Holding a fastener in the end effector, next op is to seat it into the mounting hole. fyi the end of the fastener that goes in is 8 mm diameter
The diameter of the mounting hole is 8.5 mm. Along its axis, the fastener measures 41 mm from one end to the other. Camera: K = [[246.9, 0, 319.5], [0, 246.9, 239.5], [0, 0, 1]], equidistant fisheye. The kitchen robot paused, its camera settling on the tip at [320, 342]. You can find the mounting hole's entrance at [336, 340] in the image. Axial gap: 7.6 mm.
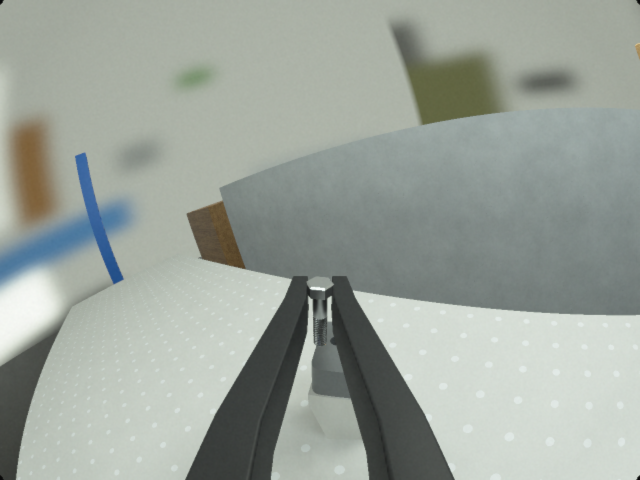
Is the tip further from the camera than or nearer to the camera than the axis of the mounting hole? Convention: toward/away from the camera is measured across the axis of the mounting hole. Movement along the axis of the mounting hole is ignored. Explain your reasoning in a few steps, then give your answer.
Tip at [320, 342], mounting hole at [336, 340]
Gap along the axis ≈ 7.6 mm
Pushed straight in, it lands at [320, 351]
Its miss has a component of 10.8 px nearer to the camera
Scale that way ≈ 1.11 px/mm
Offset = 10.8 / 1.11 = 9.7 mm
=> Nearer
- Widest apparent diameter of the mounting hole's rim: 14 px
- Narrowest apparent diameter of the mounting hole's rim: 9 px
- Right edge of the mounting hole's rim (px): [343, 341]
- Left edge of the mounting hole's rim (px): [330, 340]
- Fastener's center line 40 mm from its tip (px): [319, 282]
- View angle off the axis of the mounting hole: 47 deg
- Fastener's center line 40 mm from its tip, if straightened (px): [320, 282]
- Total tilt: 0 deg
